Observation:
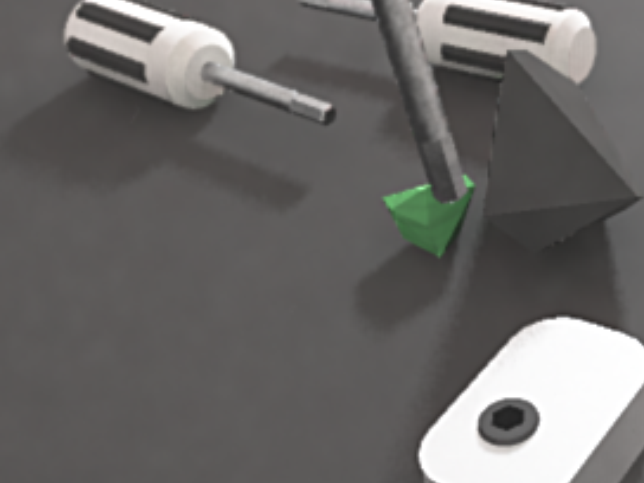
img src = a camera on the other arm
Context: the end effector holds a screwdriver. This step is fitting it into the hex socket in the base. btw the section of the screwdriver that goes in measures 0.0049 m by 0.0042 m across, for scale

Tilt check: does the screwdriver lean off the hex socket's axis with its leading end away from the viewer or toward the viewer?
toward
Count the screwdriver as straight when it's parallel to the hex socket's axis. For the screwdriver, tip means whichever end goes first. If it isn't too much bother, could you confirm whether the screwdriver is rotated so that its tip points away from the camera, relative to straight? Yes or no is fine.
No
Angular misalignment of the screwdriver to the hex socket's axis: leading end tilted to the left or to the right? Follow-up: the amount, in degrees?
right, 6°
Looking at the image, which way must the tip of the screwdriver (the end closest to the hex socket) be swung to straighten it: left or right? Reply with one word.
left
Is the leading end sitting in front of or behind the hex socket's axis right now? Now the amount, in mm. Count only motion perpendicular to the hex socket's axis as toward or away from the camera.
behind, 2.6 mm
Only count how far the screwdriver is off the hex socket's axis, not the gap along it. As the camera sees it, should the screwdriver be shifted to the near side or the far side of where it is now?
the near side
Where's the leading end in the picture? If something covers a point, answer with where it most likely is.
[451, 195]
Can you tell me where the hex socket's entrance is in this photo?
[508, 417]
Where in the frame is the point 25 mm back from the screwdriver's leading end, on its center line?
[401, 35]
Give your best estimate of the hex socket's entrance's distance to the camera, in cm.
21.4 cm
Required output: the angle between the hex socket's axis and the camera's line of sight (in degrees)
46°
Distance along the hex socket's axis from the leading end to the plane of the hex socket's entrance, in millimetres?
41.8 mm
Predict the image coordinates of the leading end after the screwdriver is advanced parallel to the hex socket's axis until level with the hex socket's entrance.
[488, 409]
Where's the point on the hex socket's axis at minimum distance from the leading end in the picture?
[472, 203]
